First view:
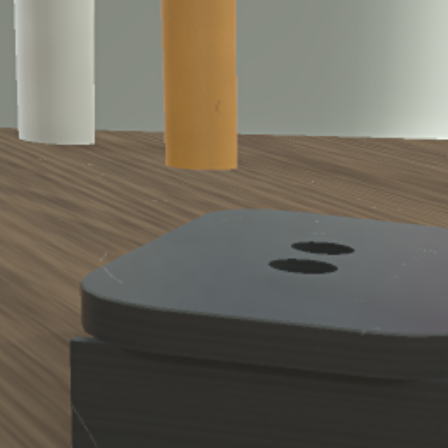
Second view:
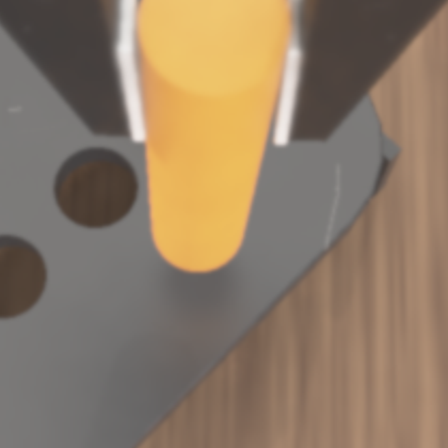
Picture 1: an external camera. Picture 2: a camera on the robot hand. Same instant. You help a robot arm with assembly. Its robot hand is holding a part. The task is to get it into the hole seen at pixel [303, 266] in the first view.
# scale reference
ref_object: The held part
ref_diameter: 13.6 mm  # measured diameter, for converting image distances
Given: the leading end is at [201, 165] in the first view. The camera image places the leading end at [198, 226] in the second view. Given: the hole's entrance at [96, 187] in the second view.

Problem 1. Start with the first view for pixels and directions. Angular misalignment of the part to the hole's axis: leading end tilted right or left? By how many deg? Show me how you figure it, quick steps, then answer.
Leading end at [201, 165]
20 mm back along its center line: [199, 58]
If it were straight, that would be at [203, 58]
The difference has a component of 3.8 px left
At about 5.47 px/mm, that's 3.8 / 5.47 = 0.7 mm
Its top leans asin(0.7 / 20) = 2° that way, so its leading end points right
Answer: 2° right
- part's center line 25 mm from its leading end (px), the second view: [201, 185]
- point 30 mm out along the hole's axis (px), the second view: [79, 129]
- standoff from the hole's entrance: 18.3 mm
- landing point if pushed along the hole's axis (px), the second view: [198, 254]
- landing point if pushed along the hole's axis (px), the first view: [200, 258]
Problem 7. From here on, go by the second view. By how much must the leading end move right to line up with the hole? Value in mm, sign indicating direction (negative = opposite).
-16.9
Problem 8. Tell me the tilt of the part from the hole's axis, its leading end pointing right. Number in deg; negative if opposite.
-1
